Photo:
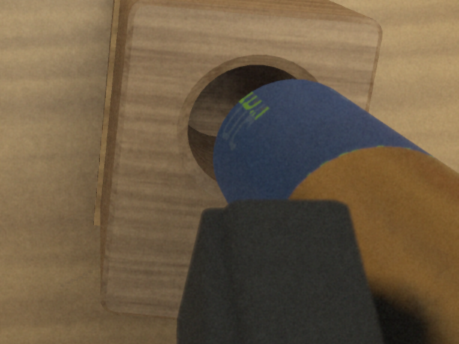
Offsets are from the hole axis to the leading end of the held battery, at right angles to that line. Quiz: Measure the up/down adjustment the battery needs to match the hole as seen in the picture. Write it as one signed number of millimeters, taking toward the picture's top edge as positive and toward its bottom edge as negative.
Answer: -3.5 mm
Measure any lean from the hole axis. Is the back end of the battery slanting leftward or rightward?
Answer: It slants rightward.
